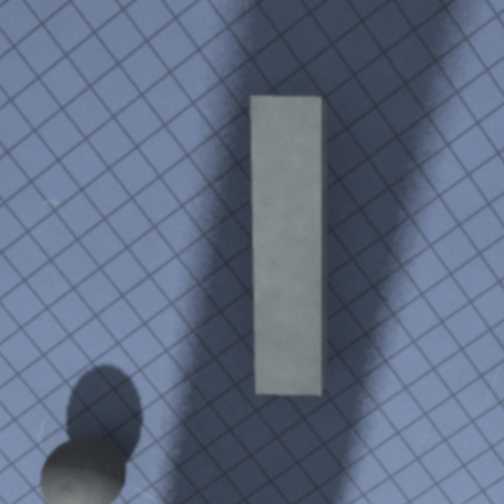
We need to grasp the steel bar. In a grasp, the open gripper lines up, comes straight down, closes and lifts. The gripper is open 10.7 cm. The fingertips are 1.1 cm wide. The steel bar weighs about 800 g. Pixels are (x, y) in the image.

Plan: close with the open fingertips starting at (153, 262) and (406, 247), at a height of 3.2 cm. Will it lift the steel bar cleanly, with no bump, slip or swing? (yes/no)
no
